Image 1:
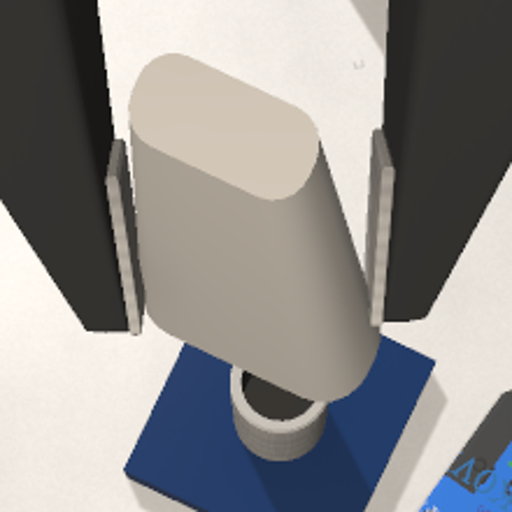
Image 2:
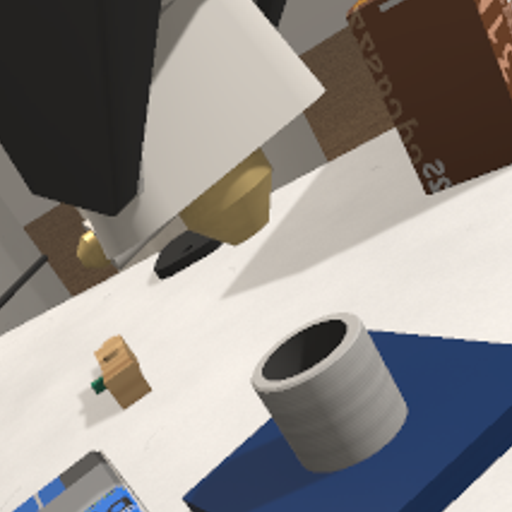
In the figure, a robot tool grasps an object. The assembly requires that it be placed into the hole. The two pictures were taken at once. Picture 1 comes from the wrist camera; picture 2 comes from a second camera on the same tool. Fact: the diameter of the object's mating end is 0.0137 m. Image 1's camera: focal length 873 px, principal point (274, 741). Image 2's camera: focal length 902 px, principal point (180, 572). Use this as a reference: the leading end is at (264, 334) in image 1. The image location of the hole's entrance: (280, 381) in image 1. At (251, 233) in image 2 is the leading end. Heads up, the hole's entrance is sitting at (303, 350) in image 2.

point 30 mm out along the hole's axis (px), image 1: (282, 295)
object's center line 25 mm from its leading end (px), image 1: (250, 263)
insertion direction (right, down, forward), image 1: [0.00, 0.00, 1.00]
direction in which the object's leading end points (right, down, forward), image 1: [0.06, -0.10, 0.99]
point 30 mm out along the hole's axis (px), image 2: (194, 163)
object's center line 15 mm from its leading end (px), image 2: (189, 134)
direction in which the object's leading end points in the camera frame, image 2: [0.57, 0.72, 0.38]
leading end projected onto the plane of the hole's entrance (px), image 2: (311, 338)
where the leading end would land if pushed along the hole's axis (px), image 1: (265, 381)

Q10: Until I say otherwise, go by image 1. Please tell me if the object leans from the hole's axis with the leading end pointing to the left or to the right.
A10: right

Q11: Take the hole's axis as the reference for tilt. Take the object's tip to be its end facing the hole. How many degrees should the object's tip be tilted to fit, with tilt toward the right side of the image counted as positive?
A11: -4°

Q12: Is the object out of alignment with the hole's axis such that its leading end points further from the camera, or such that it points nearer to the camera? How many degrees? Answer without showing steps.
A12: 6 deg further

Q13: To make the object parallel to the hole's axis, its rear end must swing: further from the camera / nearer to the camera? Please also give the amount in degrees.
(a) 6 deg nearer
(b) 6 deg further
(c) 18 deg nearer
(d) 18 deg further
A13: b

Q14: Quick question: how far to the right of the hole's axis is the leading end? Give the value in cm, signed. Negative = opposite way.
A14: -0.27

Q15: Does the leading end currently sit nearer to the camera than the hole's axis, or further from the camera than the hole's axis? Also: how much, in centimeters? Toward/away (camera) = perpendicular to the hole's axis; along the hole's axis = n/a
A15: 0.01 cm further
